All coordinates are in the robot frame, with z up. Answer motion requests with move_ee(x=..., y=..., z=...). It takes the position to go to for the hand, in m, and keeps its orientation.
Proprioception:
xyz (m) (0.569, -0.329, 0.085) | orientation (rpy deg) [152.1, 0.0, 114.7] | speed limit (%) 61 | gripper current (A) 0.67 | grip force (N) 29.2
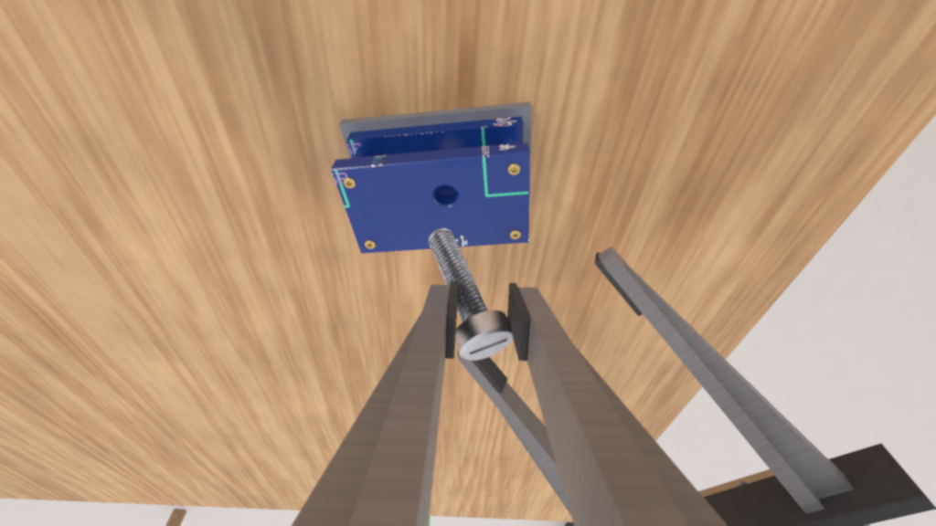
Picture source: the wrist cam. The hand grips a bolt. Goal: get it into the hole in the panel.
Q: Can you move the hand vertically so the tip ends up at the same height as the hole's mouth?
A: move_ee(x=0.569, y=-0.329, z=0.058)
